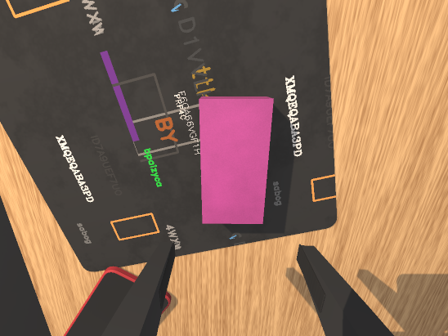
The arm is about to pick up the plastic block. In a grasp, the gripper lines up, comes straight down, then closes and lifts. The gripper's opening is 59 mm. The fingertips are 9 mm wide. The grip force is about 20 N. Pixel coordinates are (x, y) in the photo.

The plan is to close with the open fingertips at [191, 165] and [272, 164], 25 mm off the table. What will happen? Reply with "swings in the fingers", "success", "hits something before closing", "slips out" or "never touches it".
success
